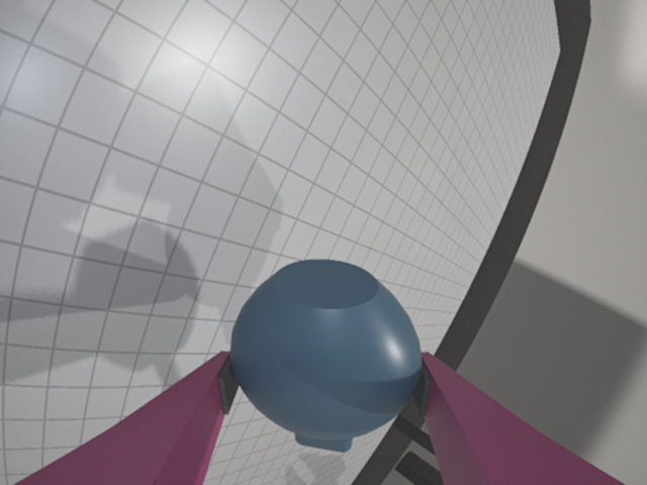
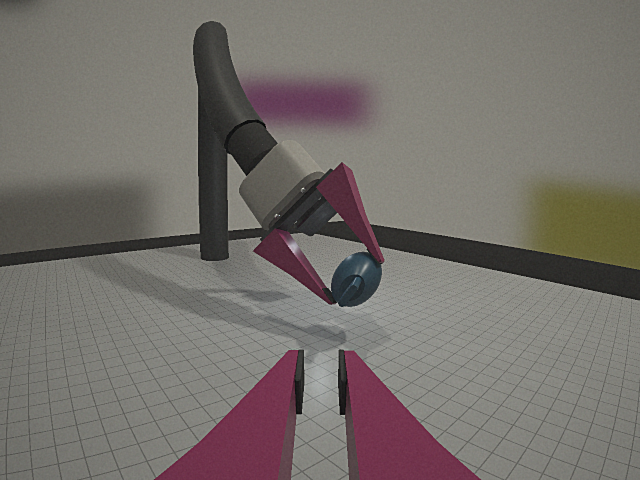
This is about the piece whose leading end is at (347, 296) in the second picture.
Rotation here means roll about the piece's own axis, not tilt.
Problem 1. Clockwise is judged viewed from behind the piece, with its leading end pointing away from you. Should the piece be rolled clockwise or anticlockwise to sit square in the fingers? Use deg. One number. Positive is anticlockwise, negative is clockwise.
10.9
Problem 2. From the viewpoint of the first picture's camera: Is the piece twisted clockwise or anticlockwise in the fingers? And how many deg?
10.9 degrees clockwise
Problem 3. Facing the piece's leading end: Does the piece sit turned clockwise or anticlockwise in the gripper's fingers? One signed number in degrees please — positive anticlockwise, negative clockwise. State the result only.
10.9
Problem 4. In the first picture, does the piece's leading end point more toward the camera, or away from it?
away
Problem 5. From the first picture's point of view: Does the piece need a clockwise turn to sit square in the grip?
no
